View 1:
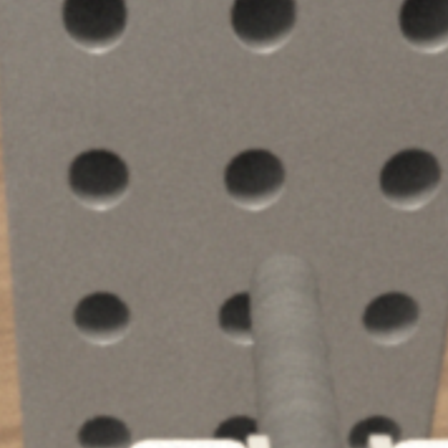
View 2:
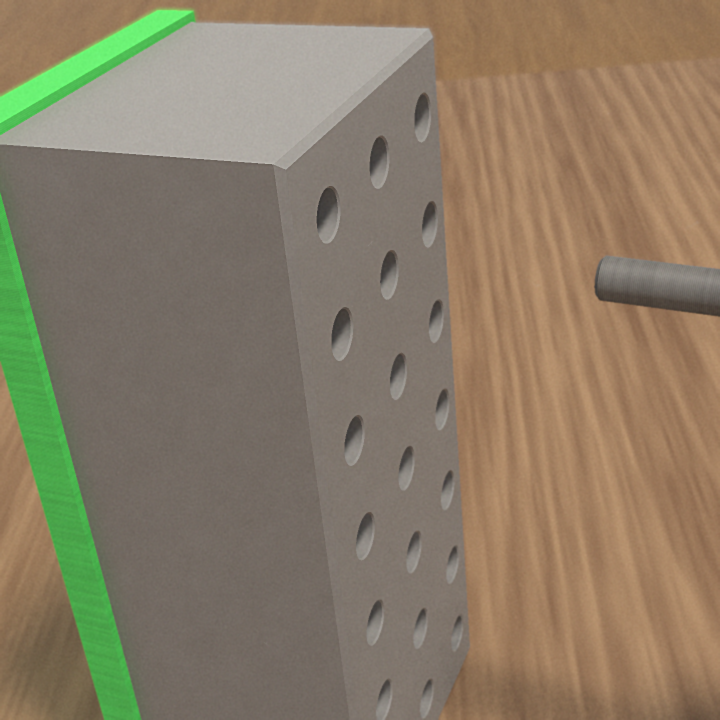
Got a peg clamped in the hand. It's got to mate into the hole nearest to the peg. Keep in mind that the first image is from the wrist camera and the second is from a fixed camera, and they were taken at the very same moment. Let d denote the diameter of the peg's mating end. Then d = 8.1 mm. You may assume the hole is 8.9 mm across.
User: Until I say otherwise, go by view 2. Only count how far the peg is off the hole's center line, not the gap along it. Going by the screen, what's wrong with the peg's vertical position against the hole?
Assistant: It's high
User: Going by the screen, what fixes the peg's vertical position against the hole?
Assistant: Bring it lower
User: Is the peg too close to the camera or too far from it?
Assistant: Too close
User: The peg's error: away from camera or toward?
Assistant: Toward the camera.
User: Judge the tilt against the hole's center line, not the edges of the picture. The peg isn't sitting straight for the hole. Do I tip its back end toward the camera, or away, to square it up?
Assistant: Away
